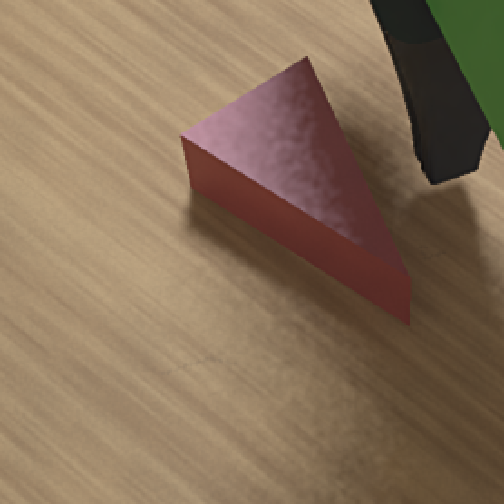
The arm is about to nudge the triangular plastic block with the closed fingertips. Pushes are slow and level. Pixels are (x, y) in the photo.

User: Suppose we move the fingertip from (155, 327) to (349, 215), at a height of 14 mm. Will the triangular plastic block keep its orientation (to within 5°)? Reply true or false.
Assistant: false
